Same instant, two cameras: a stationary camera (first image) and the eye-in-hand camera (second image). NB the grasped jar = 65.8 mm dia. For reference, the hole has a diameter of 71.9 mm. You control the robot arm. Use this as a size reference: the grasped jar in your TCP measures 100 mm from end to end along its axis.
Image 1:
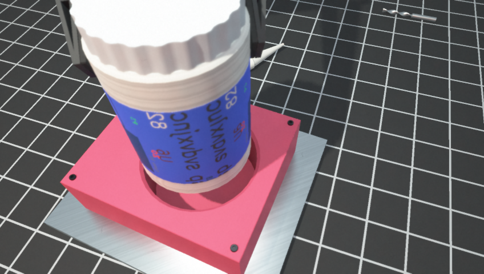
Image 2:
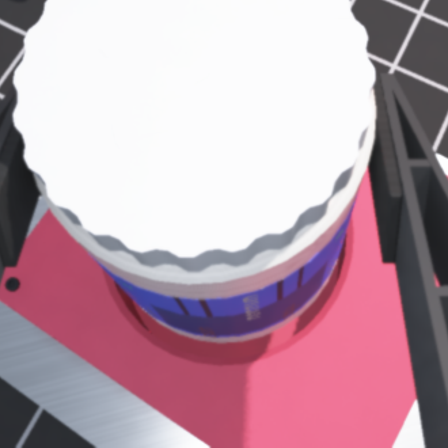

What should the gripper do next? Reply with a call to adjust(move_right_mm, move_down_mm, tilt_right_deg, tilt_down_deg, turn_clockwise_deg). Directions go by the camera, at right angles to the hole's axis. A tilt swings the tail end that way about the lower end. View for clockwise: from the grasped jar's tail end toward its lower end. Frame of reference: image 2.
adjust(-0.7, -0.4, 0, 0, 0)
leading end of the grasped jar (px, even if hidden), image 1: [196, 145]
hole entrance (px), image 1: [199, 155]
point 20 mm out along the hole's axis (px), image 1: [195, 136]
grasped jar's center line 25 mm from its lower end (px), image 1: [190, 119]
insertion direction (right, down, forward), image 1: [0.03, 0.58, 0.81]
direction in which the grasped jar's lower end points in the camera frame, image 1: [0.03, 0.58, 0.81]
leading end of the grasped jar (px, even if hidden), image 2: [227, 222]
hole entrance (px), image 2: [226, 229]
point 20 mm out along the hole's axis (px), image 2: [222, 211]
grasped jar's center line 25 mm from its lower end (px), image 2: [221, 197]
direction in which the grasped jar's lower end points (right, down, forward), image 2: [0.01, 0.44, 0.90]
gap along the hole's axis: 10 mm
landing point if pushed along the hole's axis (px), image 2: [228, 231]
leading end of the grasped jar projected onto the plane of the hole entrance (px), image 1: [198, 154]
